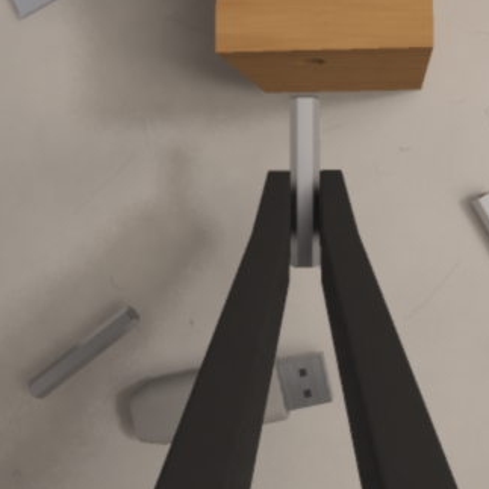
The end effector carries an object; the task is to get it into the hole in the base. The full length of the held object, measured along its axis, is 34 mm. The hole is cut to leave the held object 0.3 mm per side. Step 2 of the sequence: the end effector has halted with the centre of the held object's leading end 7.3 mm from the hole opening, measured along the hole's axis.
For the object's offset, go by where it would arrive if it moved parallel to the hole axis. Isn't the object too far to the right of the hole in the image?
No

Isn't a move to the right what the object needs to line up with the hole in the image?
Yes

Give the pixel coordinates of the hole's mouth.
(309, 61)

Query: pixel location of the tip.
(304, 97)

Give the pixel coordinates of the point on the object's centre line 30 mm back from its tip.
(305, 246)

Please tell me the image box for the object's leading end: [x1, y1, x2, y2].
[290, 95, 318, 99]

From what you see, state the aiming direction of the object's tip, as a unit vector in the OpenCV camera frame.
[0.00, -1.00, 0.05]

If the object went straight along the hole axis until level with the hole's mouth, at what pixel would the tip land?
(304, 61)
